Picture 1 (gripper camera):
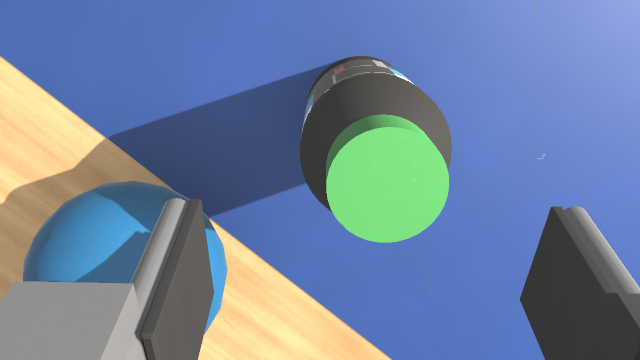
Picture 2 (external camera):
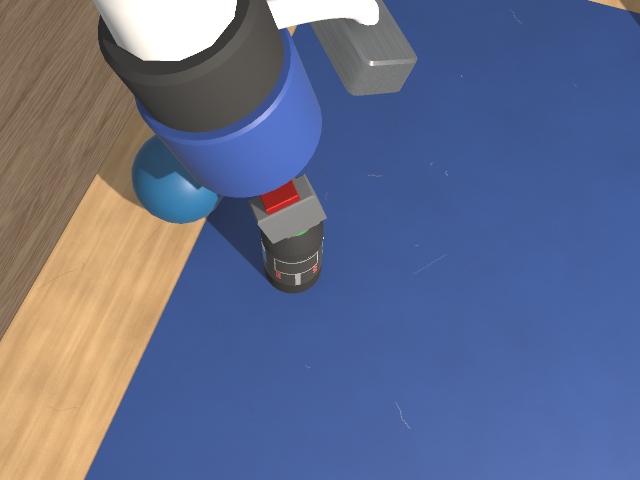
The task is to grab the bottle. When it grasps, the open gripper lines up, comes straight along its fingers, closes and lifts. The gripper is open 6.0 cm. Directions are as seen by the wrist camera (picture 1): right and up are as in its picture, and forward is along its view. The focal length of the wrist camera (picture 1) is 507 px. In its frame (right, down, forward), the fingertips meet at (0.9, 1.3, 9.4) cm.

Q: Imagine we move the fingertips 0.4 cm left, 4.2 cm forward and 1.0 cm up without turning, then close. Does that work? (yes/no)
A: yes

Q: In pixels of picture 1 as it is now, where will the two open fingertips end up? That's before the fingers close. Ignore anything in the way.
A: (228, 189) and (453, 193)
